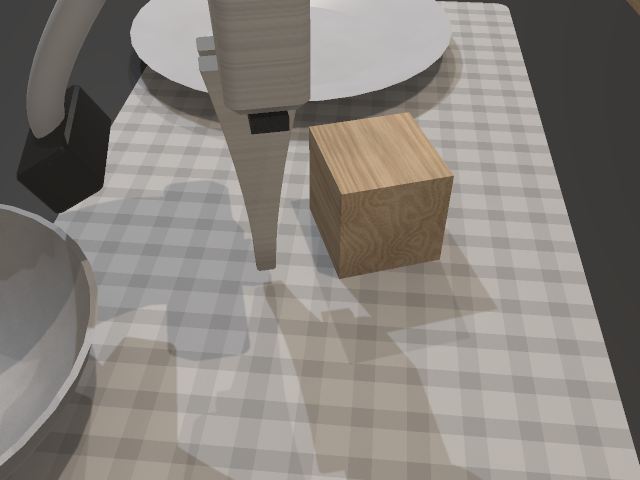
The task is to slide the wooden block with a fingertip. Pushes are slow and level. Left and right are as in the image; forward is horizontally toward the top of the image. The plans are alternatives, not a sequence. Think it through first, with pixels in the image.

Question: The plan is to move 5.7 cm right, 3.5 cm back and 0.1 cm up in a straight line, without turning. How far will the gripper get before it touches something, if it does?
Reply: Path of the gripper's tip: (265, 263) to (382, 314)
Height above the table: 1.1 cm to 1.2 cm
Nothing is in the way.
Answer: All the way

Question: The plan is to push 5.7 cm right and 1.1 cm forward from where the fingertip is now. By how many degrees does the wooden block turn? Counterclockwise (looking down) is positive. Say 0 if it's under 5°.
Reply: Center of mass: (374, 193)
Path: (265, 263) to (375, 249)
Looking along the push, its line passes 2.5 cm right of the center of mass.
Pushing on the right turns it counterclockwise.
Answer: 29

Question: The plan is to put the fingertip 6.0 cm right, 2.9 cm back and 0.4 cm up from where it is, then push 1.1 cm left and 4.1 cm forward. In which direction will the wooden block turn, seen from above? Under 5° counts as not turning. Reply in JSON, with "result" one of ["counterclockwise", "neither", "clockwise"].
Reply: Center of mass: (374, 193)
Path: (388, 300) to (361, 241)
Looking along the push, its line passes 1.4 cm left of the center of mass.
Pushing on the left turns it clockwise.
Answer: {"result": "clockwise"}

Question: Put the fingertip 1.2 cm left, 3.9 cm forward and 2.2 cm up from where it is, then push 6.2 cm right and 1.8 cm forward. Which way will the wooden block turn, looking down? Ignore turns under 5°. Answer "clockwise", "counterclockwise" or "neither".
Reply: Center of mass: (374, 193)
Path: (245, 182) to (360, 163)
Looking along the push, its line passes 2.2 cm left of the center of mass.
Pushing on the left turns it clockwise.
Answer: clockwise

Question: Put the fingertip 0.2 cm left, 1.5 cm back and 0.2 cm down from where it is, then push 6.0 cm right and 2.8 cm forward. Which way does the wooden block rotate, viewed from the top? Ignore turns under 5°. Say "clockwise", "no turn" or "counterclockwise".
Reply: Center of mass: (374, 193)
Path: (260, 287) to (377, 250)
Looking along the push, its line passes 2.2 cm right of the center of mass.
Pushing on the right turns it counterclockwise.
Answer: counterclockwise
